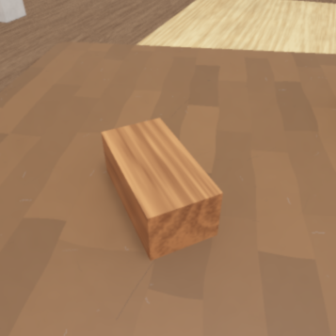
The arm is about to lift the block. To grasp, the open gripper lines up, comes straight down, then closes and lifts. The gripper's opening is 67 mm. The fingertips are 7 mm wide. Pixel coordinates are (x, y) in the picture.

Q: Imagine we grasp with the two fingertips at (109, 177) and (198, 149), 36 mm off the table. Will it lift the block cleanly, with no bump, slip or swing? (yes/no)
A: yes
